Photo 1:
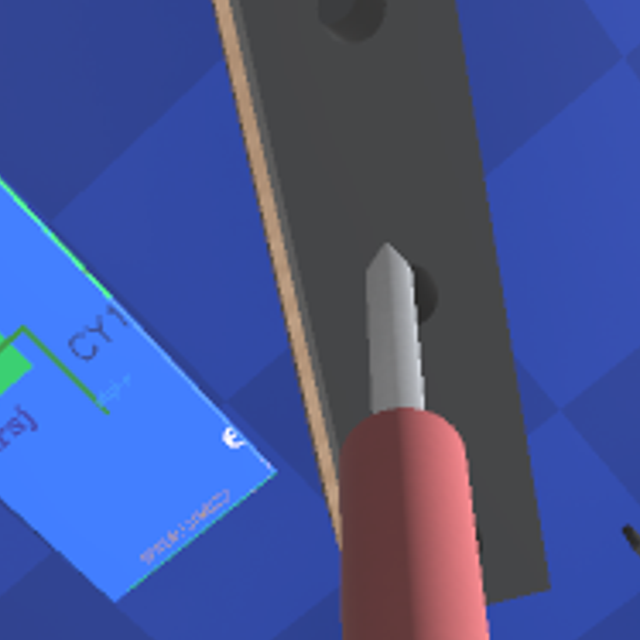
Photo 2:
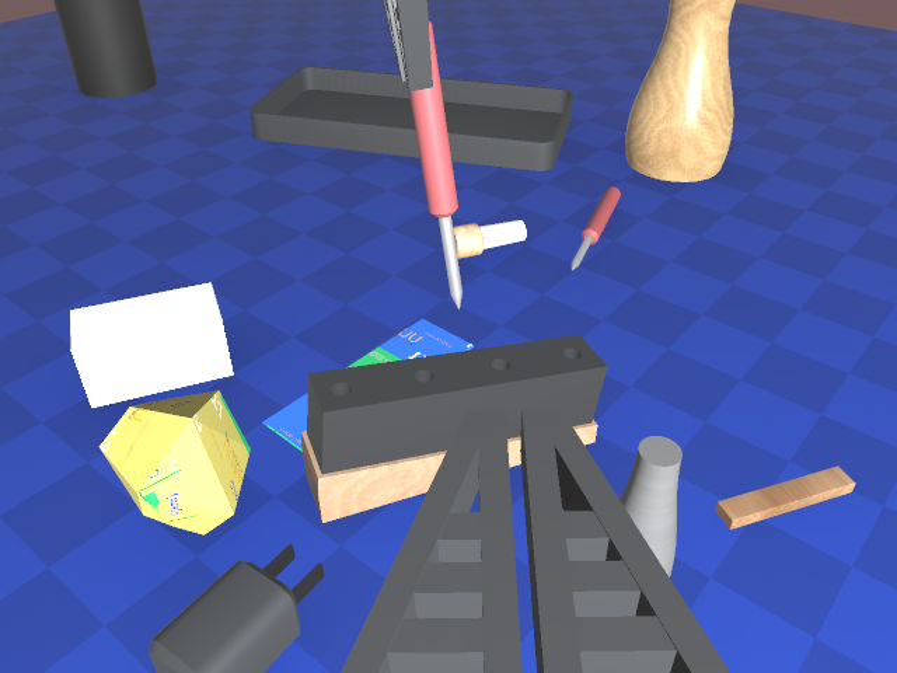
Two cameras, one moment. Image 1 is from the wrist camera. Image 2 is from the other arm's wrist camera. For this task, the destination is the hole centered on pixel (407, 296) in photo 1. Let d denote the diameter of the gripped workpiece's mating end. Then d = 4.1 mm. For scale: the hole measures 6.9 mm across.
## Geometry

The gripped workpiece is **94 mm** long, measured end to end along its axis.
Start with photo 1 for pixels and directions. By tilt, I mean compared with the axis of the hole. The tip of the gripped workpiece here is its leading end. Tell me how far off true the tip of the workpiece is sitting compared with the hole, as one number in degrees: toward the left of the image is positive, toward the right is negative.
-5.6°
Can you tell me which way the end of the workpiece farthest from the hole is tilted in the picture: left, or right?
Left
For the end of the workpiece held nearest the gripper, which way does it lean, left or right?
left
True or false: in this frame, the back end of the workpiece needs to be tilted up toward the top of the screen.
True
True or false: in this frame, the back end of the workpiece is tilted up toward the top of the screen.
False
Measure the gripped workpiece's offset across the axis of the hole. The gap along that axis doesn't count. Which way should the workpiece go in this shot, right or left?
It should go right.
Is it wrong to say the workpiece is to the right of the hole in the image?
Yes
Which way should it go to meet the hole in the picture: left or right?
Right
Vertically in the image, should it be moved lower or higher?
Lower
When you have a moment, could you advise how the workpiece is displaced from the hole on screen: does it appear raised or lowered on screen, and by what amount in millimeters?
Raised, 10.4 mm
